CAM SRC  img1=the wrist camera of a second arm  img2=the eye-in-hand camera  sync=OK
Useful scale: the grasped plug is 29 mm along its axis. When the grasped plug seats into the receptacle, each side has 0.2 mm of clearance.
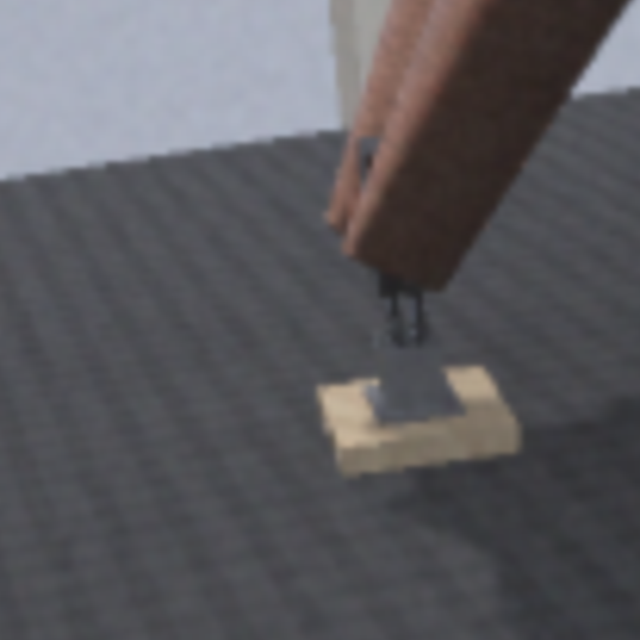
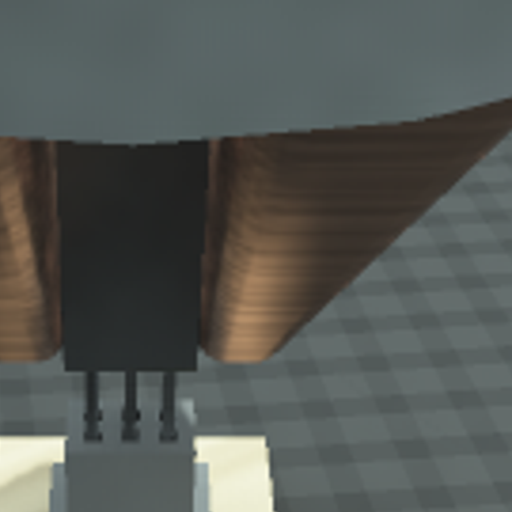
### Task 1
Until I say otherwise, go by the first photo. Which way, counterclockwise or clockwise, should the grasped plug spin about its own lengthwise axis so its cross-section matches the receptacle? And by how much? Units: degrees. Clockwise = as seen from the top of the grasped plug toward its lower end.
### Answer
0 degrees
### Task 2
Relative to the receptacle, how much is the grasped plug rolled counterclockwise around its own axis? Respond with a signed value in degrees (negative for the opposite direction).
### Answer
0
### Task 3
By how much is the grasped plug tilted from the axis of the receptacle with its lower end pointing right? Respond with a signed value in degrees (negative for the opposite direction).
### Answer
0
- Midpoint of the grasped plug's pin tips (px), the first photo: (407, 337)
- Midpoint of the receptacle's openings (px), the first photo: (407, 338)
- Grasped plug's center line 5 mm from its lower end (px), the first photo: (404, 304)
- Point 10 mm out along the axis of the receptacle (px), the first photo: (401, 271)
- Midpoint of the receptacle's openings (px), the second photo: (130, 425)
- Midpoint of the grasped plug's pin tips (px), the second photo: (129, 424)
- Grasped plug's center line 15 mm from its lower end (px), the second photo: (131, 272)
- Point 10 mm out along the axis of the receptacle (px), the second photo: (131, 328)
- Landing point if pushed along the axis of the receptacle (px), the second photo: (129, 425)
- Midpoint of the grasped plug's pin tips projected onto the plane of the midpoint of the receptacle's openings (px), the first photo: (407, 338)
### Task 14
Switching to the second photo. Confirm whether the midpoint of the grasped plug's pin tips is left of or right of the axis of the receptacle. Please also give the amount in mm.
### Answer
0.1 mm left
